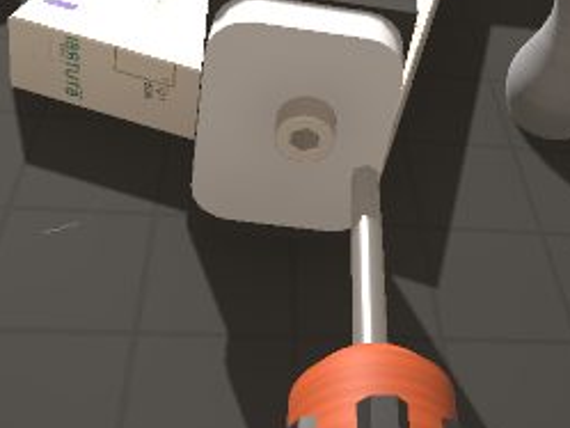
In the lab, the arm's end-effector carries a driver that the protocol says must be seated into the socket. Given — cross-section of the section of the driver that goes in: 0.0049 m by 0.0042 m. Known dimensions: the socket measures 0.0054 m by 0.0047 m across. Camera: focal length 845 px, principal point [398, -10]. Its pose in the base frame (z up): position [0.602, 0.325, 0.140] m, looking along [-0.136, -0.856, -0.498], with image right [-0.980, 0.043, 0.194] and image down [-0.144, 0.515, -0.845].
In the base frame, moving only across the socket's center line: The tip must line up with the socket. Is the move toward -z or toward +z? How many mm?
1.0 mm +z
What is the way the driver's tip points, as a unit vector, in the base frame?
[0.01, -1.00, -0.01]
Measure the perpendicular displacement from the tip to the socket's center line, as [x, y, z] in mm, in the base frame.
[11.1, -0.2, 1.0]
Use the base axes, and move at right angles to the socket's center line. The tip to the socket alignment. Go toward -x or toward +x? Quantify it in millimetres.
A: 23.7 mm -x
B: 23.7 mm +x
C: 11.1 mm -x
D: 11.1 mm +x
D
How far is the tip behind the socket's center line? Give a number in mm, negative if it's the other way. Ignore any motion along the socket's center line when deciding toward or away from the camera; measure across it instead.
2.3
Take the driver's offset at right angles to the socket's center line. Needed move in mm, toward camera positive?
2.3 mm
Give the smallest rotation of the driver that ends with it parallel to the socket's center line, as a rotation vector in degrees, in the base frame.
[0, 0, -1]
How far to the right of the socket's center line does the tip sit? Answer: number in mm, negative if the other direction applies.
10.9
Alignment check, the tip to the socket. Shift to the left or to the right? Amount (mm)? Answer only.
10.9 mm left
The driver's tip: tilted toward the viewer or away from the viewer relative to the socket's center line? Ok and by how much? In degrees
0°
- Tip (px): [364, 174]
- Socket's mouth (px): [304, 141]
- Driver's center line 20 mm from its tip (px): [367, 265]
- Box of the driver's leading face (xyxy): [351, 164, 377, 184]
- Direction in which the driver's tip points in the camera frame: [-0.06, -0.51, 0.86]
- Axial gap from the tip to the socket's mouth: 5.3 mm
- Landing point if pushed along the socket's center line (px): [365, 153]
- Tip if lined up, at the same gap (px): [302, 161]
